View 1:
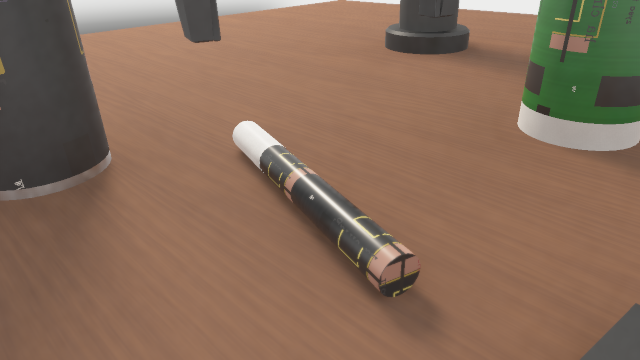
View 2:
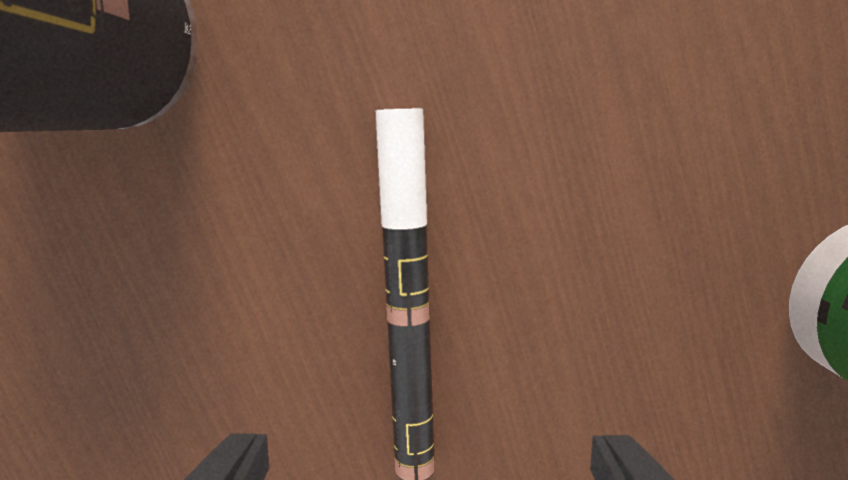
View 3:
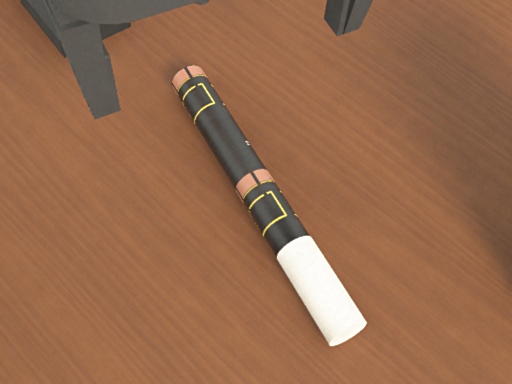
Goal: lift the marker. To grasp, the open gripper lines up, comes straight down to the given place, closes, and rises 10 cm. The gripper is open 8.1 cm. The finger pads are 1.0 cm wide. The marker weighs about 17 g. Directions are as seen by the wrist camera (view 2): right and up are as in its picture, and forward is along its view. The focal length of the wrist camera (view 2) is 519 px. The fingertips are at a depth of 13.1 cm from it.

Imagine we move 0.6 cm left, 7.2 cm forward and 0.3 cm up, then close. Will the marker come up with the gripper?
Yes.
